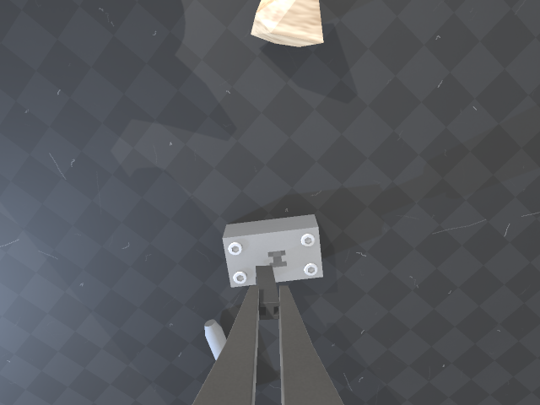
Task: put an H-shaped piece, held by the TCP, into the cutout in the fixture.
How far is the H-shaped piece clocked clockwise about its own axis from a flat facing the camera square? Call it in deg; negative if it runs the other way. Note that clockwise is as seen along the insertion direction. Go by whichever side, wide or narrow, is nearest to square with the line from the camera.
8
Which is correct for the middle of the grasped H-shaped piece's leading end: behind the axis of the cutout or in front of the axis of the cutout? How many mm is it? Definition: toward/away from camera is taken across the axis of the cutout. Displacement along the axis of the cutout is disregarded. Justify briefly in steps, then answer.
Tip at (263,272), cutout at (277,259)
Gap along the axis ≈ 1.8 mm
Pushed straight in, it lands at (263,271)
Its miss has a component of 12.0 px away from the viewer
Scale that way ≈ 1.87 px/mm
Offset = 12.0 / 1.87 = 6.4 mm
So: 6.4 mm behind
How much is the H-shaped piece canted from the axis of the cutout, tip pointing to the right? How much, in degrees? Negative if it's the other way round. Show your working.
Tip at (263,272)
30 mm back along its center line: (269,307)
If it were straight, that would be at (262,308)
The difference has a component of 6.5 px to the right
At about 2.46 px/mm, that's 6.5 / 2.46 = 2.6 mm
Its back end leans asin(2.6 / 30) = 5° that way, so its tip points to the left
So: -5
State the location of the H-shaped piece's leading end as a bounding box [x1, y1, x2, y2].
[255, 265, 272, 280]
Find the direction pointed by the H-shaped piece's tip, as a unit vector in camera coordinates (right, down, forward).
[-0.10, -0.28, 0.95]
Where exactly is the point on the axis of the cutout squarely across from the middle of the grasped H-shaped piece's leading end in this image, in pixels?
(277,260)
